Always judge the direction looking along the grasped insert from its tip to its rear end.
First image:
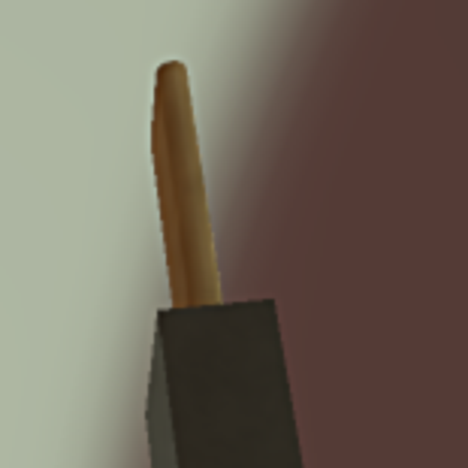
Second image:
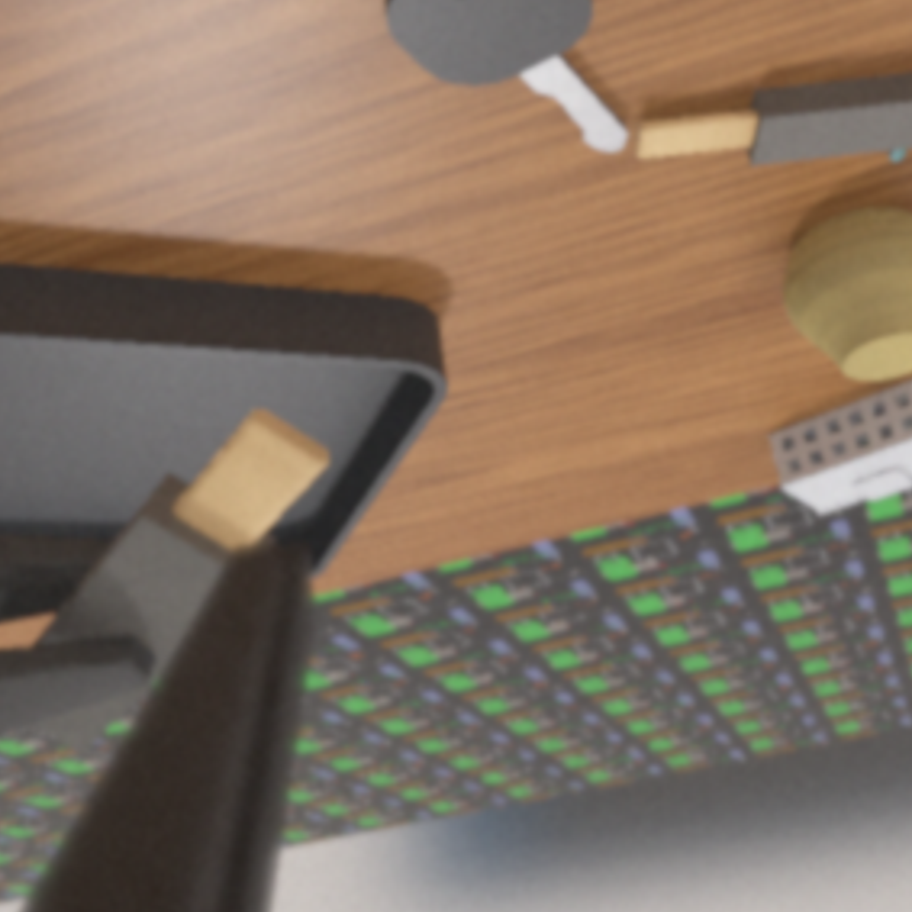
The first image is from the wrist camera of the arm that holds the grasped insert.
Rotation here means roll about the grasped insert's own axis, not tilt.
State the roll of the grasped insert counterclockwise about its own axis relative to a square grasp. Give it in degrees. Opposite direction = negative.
-13
